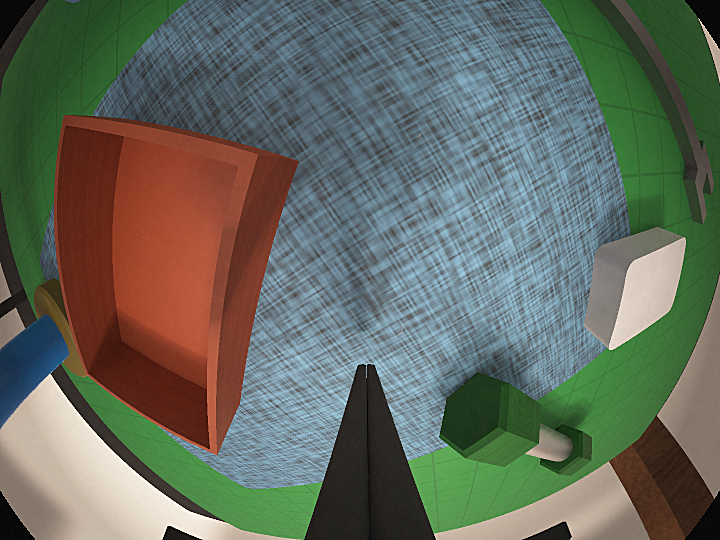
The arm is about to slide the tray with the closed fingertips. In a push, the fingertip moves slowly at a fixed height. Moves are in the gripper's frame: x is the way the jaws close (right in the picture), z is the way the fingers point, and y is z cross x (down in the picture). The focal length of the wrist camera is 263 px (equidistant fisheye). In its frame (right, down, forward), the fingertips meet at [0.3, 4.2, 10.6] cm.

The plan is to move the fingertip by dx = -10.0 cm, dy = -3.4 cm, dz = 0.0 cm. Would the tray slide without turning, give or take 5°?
Yes

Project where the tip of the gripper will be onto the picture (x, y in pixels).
[149, 292]

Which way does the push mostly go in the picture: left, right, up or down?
left

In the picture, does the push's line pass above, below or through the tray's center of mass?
Through it
